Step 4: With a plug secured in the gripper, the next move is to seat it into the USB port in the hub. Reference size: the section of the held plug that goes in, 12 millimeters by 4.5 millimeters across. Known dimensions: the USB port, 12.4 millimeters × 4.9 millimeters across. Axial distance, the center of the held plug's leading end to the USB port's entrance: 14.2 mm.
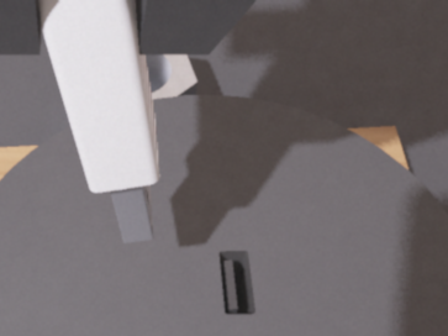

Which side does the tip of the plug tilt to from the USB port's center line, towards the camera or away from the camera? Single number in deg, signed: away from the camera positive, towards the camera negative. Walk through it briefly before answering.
Tip at (137, 213)
30 mm back along its center line: (97, 33)
If it were straight, that would be at (130, 47)
The difference has a component of 17.8 px away from the camera
At about 5.98 px/mm, that's 17.8 / 5.98 = 3.0 mm
Its rear end leans asin(3.0 / 30) = 6° that way, so its tip points towards the camera
So: -6
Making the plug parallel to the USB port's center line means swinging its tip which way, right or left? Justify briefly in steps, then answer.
Tip at (137, 213)
30 mm back along its center line: (97, 33)
If it were straight, that would be at (130, 47)
The difference has a component of 36.6 px left
At about 8.75 px/mm, that's 36.6 / 8.75 = 4.2 mm
Its rear end leans asin(4.2 / 30) = 8° that way, so its tip points right
So: left
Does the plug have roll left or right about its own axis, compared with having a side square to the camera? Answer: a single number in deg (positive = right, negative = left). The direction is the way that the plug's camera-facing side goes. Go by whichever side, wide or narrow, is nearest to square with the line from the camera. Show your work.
Across its tip, its midline runs from (123, 215) to (152, 211)
Square to the camera, that would run from (123, 216) to (151, 209)
So it's rolled about 7° left
So: -7
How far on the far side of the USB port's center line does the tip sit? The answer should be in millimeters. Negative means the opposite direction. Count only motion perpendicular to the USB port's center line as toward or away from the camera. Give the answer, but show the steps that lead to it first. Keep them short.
Tip at (137, 213), USB port at (236, 281)
Gap along the axis ≈ 14.2 mm
Pushed straight in, it lands at (139, 263)
Its miss has a component of 11.0 px away from the camera
Scale that way ≈ 4.96 px/mm
Offset = 11.0 / 4.96 = 2.2 mm
So: 2.2
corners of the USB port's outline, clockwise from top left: (218, 251), (247, 250), (255, 314), (224, 314)
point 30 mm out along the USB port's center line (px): (264, 158)
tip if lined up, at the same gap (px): (247, 232)
